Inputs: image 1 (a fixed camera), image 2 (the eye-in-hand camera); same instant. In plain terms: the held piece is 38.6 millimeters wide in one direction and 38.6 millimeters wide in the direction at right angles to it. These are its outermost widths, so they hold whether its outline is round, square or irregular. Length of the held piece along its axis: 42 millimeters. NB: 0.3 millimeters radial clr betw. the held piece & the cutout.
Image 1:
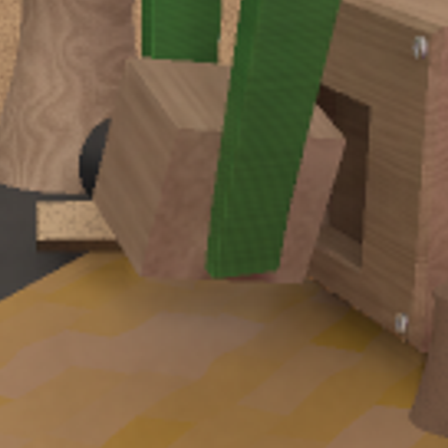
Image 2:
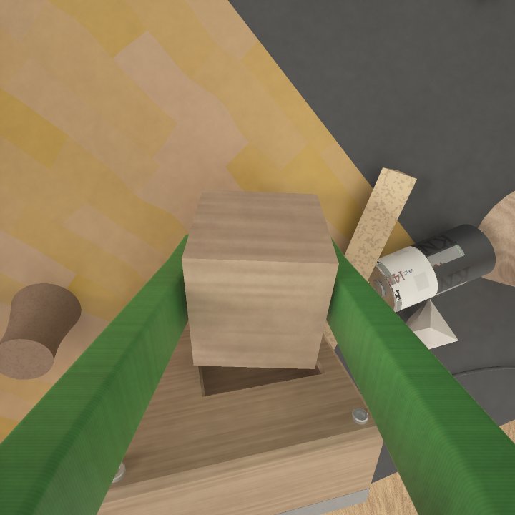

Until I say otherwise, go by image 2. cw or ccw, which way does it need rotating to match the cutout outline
ccw
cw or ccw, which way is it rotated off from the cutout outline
cw
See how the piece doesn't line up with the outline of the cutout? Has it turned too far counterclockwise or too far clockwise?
clockwise
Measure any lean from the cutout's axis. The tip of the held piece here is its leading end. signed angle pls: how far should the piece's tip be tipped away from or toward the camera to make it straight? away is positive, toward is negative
-7.6°
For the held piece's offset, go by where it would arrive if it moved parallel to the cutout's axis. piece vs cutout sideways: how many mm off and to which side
1.1 mm, right
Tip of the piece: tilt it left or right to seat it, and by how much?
Right by 1.9°
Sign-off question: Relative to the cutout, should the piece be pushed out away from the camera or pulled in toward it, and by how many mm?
In toward the camera, 1.0 mm
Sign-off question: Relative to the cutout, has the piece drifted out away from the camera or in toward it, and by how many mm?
Out away from the camera, 1.0 mm
